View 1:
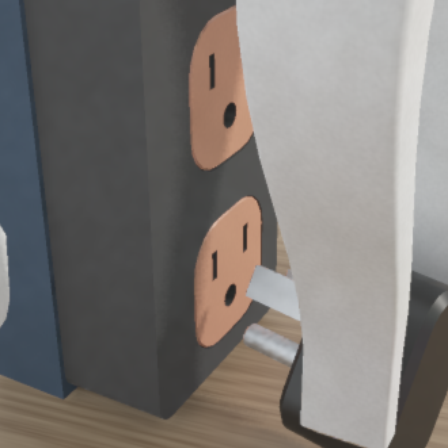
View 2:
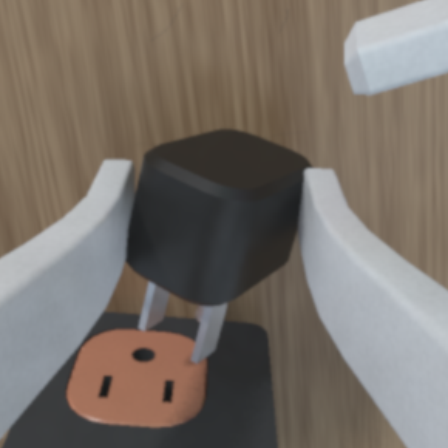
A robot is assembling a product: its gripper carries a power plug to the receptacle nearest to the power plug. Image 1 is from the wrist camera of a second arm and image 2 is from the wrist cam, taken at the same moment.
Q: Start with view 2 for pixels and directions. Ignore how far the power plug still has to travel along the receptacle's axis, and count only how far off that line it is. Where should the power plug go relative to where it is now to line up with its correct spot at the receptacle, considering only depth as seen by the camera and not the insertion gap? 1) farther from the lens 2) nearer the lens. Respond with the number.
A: 1

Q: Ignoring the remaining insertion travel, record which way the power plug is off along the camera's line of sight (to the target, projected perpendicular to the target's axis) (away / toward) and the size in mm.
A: Toward, 2.0 mm

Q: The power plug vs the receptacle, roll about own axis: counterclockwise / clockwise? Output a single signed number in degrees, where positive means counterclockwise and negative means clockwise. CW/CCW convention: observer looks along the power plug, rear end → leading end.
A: -31

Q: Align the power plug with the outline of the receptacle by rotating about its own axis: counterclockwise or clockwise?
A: counterclockwise

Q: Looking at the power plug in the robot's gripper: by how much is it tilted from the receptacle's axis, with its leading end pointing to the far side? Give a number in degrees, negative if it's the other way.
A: -1

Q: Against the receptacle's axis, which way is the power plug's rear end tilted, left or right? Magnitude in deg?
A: 9 degrees right

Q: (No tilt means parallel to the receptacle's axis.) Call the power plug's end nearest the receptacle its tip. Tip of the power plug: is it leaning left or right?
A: Left.
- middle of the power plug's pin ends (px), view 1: (259, 305)
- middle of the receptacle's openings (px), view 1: (230, 272)
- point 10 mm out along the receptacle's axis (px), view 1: (272, 284)
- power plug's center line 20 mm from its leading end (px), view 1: (344, 345)
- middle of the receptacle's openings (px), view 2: (140, 372)
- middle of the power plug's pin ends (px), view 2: (190, 330)
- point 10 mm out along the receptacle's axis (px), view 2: (142, 331)
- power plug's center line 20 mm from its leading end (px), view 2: (213, 243)
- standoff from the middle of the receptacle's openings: 12.2 mm
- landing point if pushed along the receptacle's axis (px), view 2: (186, 380)
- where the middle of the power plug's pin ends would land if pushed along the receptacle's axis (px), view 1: (206, 289)

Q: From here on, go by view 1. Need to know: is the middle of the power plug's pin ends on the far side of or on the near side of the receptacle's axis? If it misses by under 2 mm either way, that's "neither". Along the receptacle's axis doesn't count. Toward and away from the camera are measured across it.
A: near side

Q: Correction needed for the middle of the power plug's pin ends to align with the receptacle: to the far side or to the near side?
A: far side

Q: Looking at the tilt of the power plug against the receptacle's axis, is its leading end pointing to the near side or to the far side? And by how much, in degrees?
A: 6 degrees to the far side

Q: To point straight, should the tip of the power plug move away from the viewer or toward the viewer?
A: toward
